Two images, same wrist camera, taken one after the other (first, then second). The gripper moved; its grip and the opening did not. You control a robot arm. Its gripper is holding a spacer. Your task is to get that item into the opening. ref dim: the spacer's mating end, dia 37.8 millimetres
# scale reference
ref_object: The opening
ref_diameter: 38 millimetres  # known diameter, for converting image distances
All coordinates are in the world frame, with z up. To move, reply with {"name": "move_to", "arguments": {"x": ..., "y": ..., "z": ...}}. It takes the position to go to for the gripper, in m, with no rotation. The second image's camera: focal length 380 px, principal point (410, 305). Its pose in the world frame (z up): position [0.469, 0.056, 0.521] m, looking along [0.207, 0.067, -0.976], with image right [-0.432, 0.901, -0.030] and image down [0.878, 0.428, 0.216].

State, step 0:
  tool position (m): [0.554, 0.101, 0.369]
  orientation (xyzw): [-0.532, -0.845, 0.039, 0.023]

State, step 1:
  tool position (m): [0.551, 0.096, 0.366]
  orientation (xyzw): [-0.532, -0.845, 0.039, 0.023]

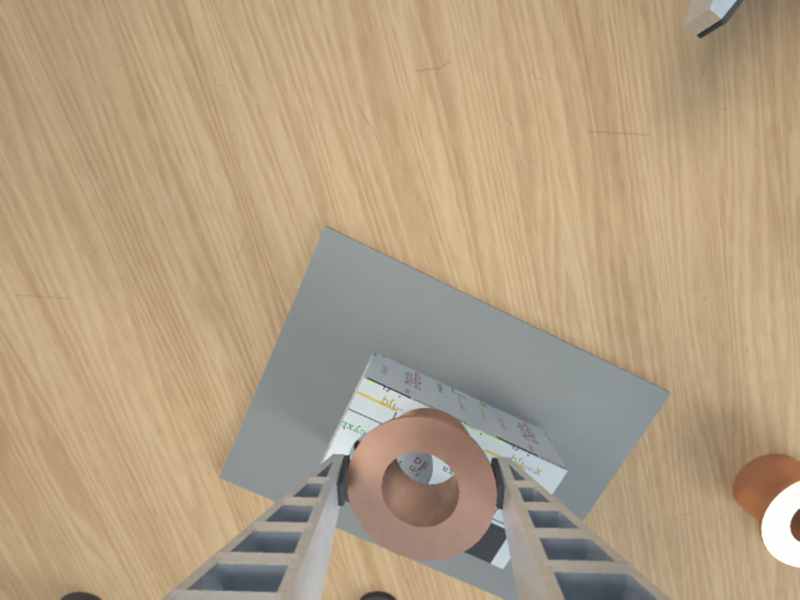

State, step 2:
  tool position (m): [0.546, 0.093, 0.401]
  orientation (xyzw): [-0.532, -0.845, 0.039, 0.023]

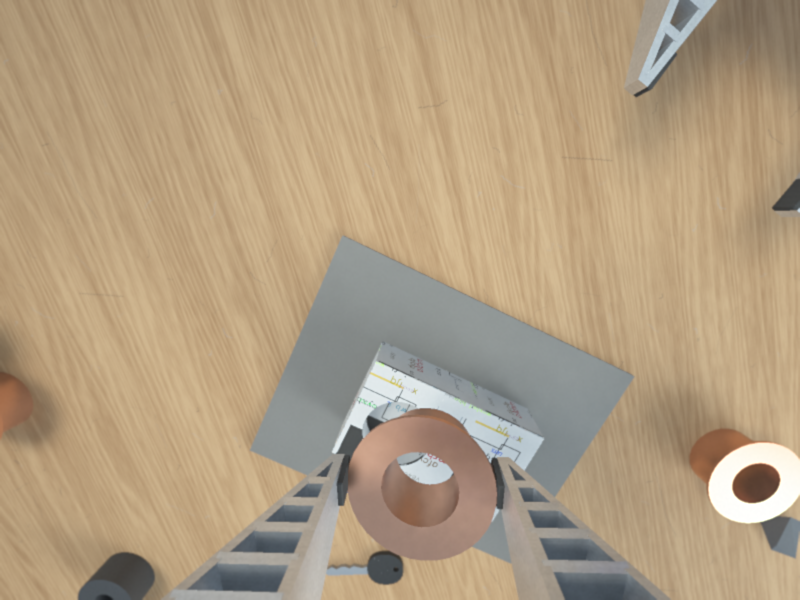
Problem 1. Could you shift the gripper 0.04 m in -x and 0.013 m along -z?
{"name": "move_to", "arguments": {"x": 0.506, "y": 0.093, "z": 0.388}}

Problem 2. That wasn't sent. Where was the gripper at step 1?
[0.551, 0.096, 0.366]

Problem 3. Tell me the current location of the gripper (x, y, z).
[0.546, 0.093, 0.401]
